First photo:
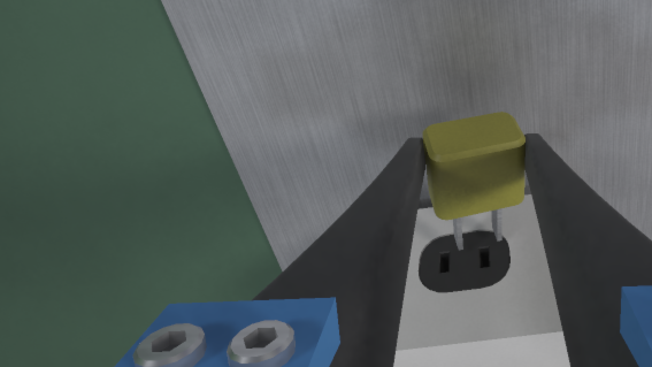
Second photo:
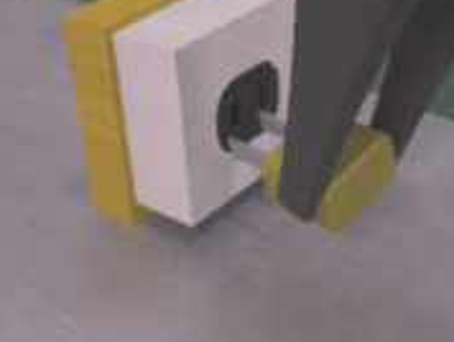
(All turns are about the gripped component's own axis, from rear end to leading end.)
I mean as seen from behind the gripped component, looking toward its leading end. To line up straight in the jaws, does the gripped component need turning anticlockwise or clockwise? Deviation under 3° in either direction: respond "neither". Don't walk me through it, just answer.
clockwise

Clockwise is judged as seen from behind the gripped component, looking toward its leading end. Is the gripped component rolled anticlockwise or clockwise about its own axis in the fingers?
anticlockwise

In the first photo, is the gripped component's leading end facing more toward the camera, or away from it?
away

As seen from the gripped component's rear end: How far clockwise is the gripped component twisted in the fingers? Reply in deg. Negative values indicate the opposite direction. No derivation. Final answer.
-14
